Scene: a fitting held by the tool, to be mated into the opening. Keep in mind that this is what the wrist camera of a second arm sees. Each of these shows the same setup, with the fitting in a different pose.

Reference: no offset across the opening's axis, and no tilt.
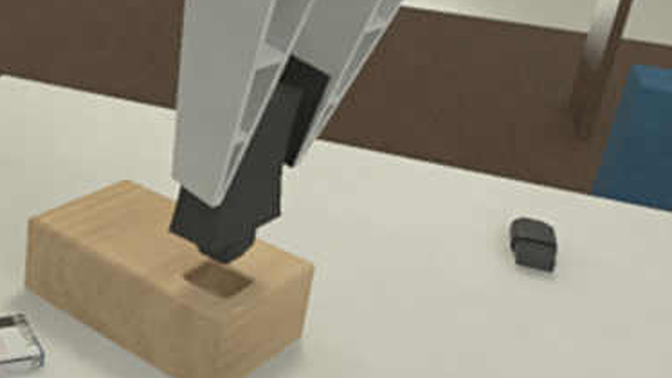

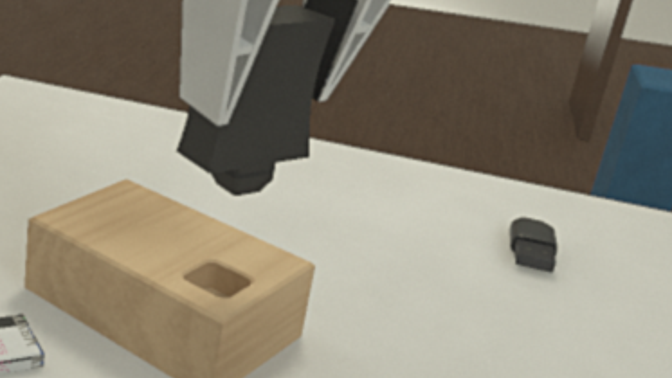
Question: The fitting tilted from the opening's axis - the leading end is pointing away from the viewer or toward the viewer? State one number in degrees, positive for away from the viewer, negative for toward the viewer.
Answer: -0.7

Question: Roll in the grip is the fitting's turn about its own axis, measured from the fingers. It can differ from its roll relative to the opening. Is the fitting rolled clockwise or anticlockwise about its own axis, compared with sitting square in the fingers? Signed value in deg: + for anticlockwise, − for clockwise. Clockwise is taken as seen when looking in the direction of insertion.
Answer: -9.9
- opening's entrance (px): (217, 277)
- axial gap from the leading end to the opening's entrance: 29 mm
